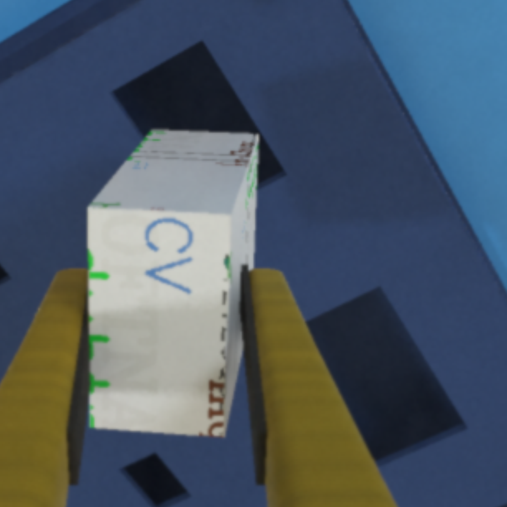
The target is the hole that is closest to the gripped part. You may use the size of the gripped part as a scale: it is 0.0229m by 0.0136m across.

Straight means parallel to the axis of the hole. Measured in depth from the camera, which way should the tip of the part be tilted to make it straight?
Toward the camera

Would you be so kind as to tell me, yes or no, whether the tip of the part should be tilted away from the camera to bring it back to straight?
No

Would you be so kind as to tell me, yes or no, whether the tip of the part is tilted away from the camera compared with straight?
Yes

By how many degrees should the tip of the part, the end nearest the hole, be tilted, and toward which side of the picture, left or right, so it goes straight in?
7° to the left

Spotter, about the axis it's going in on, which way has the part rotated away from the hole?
Clockwise

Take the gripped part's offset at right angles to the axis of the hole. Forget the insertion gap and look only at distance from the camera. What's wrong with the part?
Too far from the camera.

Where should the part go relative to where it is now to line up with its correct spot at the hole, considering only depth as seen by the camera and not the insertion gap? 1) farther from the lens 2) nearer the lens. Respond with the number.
2
